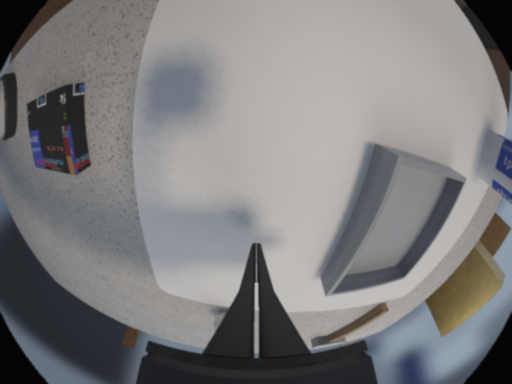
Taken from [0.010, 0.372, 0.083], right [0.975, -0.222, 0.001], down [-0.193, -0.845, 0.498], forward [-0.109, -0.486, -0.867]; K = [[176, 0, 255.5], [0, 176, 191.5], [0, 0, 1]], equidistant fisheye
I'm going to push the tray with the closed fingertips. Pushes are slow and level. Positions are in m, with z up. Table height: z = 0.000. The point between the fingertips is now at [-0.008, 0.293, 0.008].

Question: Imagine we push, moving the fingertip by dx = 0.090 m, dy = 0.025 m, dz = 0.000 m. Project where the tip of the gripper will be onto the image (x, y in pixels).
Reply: [392, 183]

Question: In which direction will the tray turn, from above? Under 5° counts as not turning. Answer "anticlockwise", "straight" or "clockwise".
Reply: clockwise
